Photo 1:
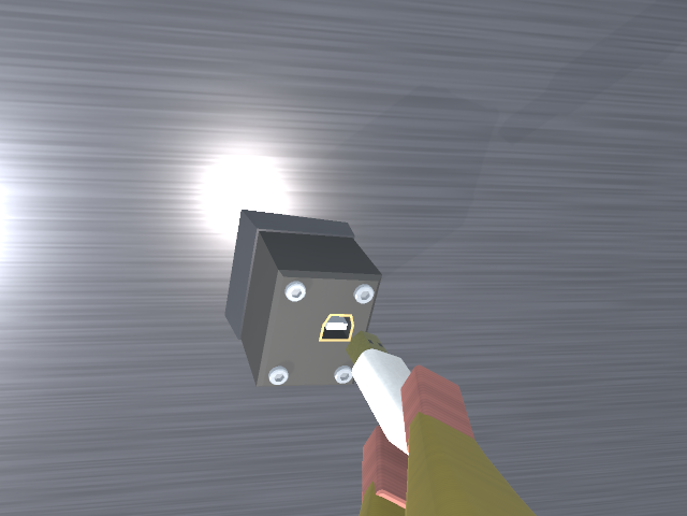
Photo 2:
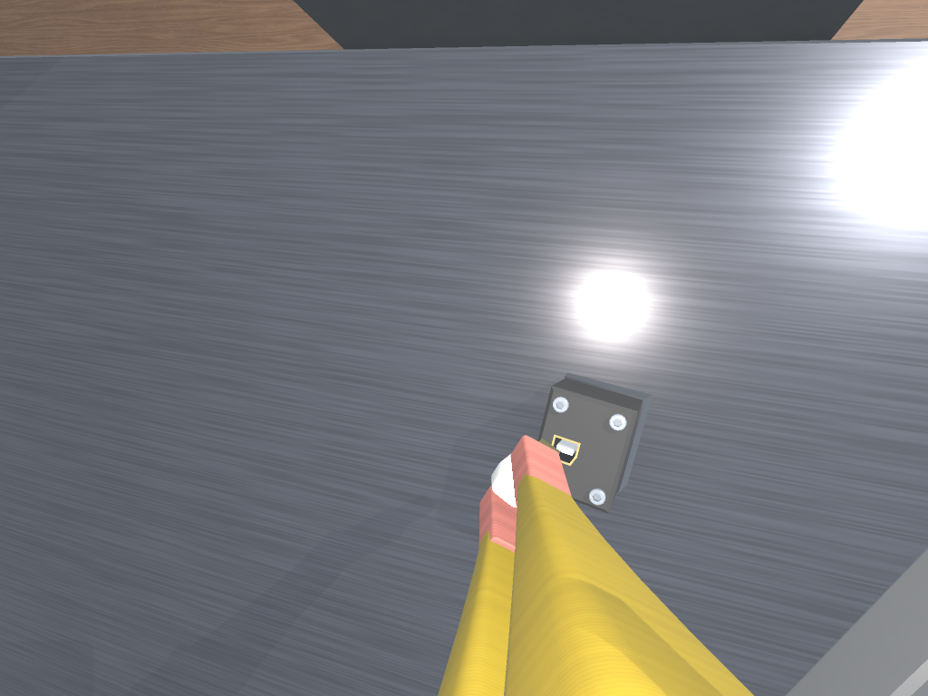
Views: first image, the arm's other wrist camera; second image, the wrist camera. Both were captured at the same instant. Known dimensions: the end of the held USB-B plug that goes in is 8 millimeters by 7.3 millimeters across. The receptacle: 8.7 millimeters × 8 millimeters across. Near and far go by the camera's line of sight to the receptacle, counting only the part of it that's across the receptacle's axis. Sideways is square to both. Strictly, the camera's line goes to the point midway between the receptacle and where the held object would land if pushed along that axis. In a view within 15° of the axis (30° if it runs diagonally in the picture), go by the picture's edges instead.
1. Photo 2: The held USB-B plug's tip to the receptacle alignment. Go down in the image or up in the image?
down

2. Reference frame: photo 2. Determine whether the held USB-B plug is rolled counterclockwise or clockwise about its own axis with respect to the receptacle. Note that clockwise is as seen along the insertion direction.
clockwise

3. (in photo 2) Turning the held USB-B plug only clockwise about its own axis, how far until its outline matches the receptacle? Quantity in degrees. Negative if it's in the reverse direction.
-18

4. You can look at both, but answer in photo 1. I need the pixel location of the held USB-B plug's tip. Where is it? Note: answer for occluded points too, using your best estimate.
[362, 342]

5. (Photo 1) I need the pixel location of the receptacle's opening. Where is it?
[337, 327]

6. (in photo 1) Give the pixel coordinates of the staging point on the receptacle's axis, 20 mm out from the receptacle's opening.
[360, 366]

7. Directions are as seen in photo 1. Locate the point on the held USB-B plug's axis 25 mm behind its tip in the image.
[395, 395]

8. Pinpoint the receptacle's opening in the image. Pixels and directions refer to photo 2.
[564, 450]

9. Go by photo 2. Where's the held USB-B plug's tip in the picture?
[546, 452]

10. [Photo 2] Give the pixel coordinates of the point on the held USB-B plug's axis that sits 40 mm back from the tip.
[513, 485]

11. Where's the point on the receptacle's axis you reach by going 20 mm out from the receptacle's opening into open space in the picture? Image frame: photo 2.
[552, 464]

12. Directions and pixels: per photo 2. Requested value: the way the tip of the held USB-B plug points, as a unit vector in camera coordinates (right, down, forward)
[0.39, -0.05, 0.92]

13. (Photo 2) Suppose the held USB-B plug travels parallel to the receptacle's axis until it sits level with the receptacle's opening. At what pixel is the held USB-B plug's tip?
[551, 447]

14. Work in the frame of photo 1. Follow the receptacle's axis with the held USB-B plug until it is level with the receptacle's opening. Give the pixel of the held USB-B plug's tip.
[352, 327]
